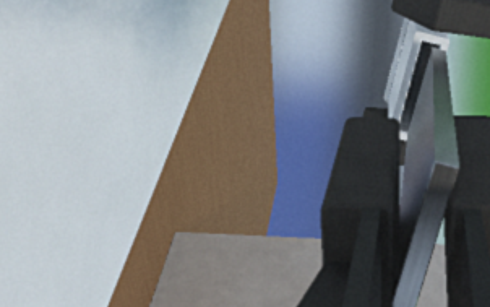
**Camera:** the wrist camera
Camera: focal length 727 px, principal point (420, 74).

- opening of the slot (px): (418, 88)
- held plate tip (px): (426, 92)
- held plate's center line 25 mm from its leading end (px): (426, 120)
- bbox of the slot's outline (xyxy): [397, 40, 439, 134]
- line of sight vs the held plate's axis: 14°
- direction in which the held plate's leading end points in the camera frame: [0.01, -0.22, 0.97]
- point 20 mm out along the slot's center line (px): (421, 110)
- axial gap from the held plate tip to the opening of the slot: 4 mm
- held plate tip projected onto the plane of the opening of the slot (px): (425, 88)
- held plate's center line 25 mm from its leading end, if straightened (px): (431, 122)
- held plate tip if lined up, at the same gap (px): (418, 93)
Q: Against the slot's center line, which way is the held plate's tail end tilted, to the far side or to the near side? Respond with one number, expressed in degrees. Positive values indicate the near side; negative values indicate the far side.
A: 1
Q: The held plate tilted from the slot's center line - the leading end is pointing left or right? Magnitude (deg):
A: 3° right
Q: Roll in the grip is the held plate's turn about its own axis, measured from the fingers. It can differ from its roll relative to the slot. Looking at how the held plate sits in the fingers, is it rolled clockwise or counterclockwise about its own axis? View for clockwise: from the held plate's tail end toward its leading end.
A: clockwise
